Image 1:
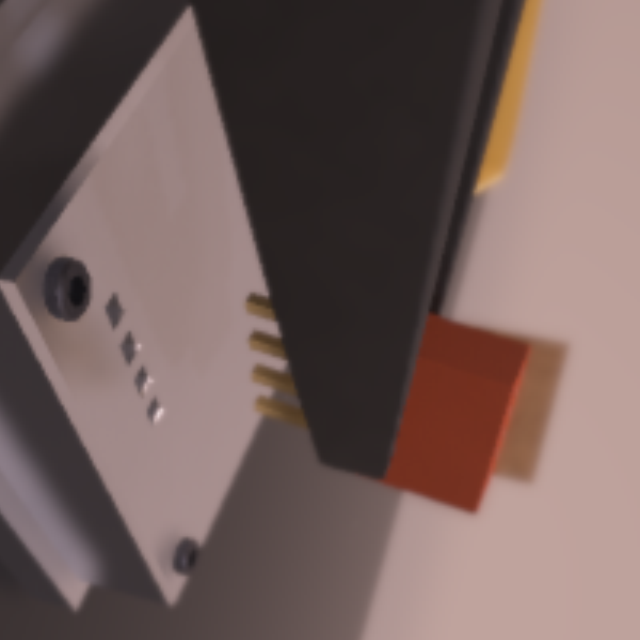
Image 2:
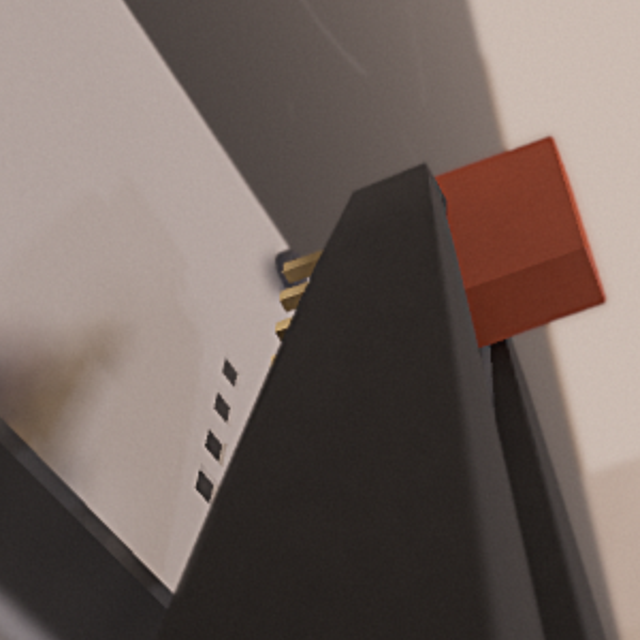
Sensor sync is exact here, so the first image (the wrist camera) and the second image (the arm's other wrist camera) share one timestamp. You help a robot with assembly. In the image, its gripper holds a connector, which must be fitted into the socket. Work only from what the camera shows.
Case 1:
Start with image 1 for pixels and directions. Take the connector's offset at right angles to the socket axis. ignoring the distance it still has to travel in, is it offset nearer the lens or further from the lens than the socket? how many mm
further from the lens, 7 mm

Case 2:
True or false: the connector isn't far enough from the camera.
False

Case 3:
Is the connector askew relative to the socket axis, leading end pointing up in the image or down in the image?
up

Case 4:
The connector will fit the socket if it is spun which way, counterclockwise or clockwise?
counterclockwise

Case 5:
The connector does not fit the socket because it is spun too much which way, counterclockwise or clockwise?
clockwise
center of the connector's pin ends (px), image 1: (253, 356)
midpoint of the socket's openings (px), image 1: (137, 363)
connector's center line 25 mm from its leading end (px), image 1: (463, 425)
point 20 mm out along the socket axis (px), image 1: (311, 402)
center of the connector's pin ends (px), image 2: (281, 317)
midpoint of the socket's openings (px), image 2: (220, 425)
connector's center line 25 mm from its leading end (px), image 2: (533, 228)
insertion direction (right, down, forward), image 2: [-0.92, 0.34, 0.19]
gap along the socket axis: 10 mm
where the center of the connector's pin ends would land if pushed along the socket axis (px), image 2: (186, 352)
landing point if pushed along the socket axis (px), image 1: (170, 338)

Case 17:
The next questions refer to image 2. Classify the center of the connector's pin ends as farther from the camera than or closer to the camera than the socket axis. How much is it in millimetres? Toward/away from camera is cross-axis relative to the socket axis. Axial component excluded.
closer, 2 mm

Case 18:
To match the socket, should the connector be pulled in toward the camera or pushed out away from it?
Pushed out

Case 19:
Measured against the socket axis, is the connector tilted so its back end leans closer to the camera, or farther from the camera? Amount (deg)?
farther, 6 deg

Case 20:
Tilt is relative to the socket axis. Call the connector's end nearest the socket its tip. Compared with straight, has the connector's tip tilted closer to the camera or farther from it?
Closer to the camera.
